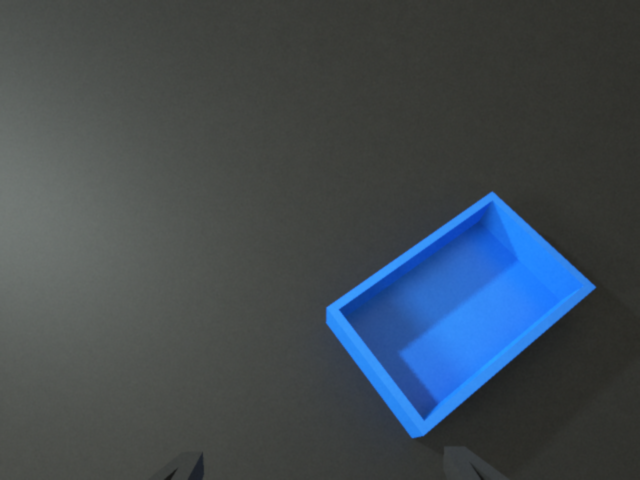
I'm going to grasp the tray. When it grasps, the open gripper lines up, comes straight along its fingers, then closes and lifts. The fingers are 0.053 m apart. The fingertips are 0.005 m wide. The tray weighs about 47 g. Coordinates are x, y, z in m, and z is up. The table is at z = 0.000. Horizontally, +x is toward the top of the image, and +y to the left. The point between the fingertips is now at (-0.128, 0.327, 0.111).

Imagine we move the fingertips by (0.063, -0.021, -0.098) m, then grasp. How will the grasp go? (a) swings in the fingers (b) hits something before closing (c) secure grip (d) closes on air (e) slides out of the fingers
c
